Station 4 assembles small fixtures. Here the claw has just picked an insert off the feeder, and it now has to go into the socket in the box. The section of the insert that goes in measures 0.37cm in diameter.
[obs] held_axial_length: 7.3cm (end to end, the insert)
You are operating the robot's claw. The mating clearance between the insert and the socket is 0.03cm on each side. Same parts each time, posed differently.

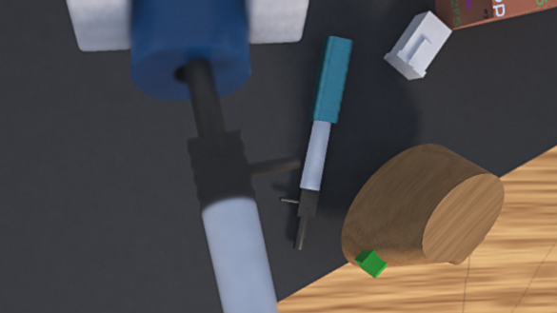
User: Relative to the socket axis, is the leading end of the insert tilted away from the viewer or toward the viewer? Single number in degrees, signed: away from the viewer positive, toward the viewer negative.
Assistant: -3
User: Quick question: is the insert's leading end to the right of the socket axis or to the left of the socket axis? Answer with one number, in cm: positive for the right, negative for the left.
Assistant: 0.13
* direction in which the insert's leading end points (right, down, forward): [-0.17, -0.94, 0.31]

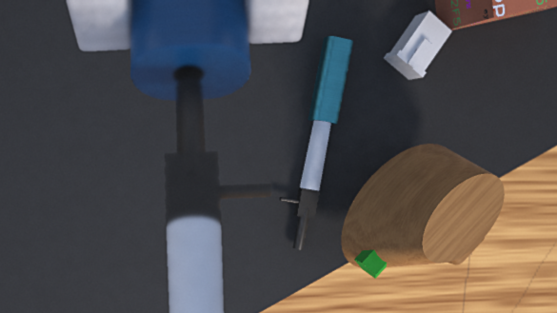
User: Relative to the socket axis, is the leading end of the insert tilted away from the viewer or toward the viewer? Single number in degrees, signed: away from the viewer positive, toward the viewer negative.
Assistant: 0
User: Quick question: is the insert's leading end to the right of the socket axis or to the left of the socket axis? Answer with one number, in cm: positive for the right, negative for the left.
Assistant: 0.00
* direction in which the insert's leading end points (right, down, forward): [-0.02, -0.93, 0.36]

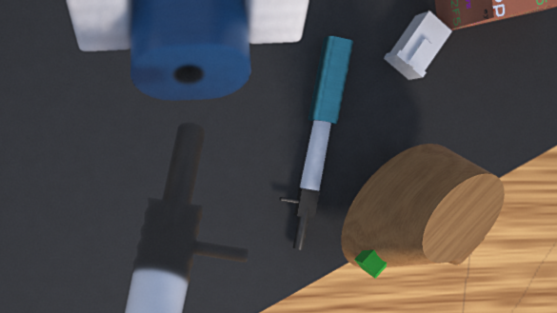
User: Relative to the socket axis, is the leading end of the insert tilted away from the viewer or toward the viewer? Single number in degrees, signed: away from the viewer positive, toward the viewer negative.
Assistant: -1
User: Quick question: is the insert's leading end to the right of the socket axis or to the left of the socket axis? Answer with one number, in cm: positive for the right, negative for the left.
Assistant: 0.02
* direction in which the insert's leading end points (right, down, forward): [0.19, -0.92, 0.33]

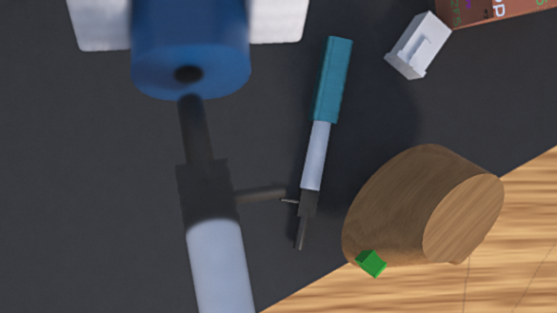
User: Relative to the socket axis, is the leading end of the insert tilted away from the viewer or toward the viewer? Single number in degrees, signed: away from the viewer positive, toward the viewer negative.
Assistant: 6
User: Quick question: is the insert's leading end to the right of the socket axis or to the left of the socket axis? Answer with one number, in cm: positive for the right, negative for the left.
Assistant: 0.00
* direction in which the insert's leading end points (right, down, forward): [-0.13, -0.88, 0.45]
